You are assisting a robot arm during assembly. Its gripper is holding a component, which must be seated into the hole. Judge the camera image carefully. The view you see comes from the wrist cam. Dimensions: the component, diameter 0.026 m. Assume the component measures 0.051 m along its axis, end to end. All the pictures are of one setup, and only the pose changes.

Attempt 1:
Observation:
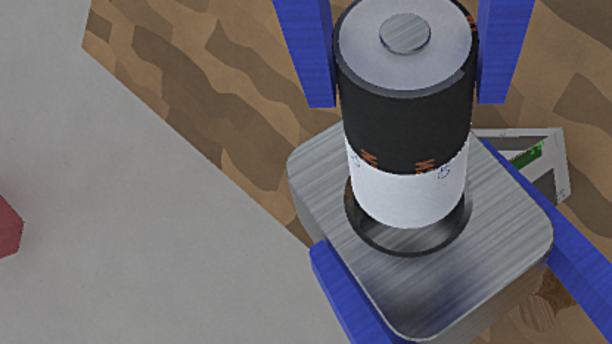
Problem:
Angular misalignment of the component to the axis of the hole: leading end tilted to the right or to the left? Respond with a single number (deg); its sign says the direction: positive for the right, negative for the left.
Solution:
0
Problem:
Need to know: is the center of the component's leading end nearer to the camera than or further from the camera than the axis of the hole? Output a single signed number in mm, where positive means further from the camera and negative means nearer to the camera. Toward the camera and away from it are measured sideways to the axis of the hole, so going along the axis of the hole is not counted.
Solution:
0
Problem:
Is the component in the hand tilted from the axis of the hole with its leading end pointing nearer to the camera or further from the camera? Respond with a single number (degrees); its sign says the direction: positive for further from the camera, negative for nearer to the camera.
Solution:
0
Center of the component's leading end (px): [408, 176]
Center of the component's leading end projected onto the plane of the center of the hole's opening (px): [408, 195]
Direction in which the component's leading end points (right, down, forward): [0.02, 0.63, 0.78]

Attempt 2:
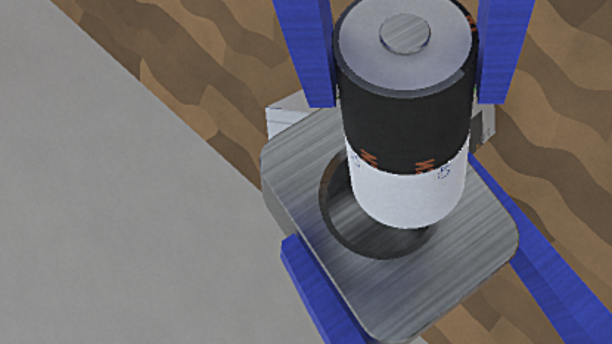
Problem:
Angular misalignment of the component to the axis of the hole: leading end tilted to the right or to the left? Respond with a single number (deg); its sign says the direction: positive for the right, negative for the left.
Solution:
11
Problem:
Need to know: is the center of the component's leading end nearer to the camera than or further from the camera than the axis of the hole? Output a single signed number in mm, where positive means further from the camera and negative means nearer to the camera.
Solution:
2
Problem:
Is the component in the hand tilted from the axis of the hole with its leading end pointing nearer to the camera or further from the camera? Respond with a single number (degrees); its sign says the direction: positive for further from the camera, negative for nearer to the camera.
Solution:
-6
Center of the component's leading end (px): [408, 176]
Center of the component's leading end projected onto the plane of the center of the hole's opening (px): [400, 195]
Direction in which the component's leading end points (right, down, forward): [0.02, 0.63, 0.78]

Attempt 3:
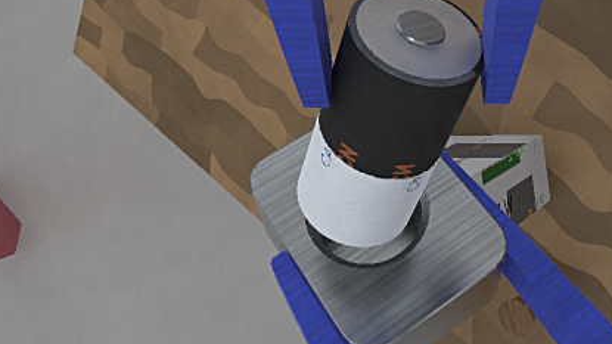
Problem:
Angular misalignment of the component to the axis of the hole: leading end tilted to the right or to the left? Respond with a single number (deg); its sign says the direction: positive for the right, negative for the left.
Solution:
-18
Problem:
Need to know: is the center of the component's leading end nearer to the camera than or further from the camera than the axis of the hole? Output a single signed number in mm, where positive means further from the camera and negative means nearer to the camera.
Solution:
-6
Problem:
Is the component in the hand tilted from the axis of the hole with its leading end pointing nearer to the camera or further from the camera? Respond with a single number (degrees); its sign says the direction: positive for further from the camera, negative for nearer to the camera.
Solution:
-7
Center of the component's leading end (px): [354, 196]
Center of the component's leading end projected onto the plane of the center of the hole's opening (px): [359, 231]
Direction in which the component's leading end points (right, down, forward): [-0.27, 0.72, 0.64]

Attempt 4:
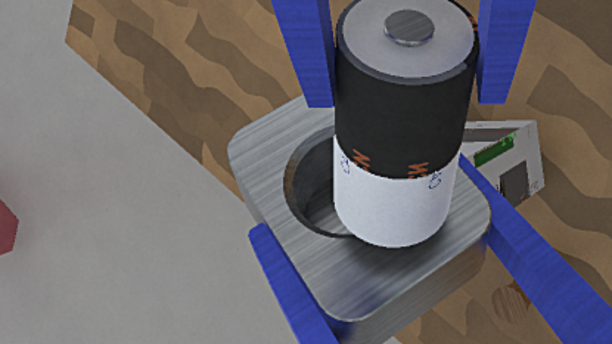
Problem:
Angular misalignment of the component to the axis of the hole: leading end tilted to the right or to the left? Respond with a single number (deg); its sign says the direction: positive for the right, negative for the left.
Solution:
-6
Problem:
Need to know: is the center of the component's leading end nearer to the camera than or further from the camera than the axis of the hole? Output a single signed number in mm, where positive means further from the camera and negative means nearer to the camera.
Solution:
-10
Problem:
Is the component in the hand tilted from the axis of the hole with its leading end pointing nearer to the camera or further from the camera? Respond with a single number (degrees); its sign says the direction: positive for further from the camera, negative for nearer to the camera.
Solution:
-7
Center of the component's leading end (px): [392, 197]
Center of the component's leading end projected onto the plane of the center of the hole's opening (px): [392, 209]
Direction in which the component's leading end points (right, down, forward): [-0.07, 0.73, 0.68]
